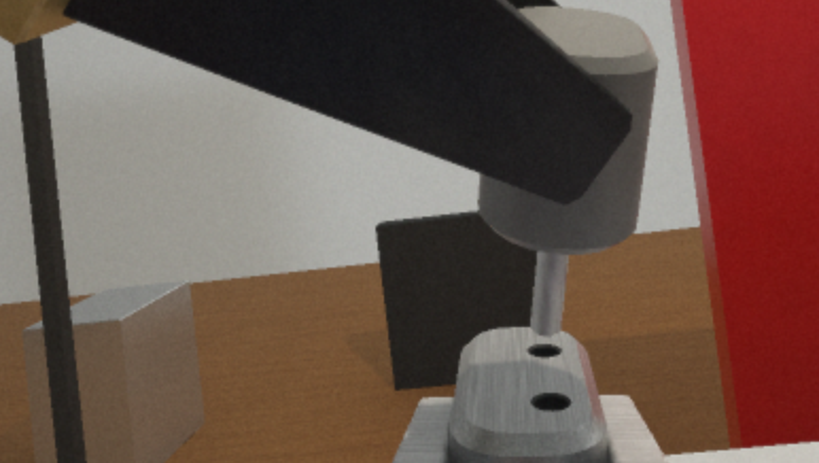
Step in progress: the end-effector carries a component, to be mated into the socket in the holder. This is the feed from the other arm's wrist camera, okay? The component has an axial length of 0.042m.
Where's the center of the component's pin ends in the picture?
(547, 293)
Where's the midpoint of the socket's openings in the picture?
(547, 374)
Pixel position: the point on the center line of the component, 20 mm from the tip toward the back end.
(560, 173)
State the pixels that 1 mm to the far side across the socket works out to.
2.7
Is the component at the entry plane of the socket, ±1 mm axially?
No
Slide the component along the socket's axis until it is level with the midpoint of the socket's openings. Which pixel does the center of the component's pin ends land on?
(547, 381)
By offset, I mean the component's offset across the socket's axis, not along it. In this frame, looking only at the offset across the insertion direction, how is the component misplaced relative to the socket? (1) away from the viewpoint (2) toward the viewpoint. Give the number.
2
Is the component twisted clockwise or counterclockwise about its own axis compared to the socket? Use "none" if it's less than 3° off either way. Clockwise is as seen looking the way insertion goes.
Clockwise
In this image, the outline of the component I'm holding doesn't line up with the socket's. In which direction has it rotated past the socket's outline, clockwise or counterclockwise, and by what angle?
Clockwise, 4.5°.
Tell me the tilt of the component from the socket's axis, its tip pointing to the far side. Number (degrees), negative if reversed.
13.4
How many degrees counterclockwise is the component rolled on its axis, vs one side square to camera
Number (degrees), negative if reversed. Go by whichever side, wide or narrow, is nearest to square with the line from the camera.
1.3
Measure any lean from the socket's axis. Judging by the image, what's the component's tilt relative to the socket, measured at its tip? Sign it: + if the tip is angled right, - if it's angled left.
-5.5°
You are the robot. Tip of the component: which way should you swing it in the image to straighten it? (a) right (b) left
a
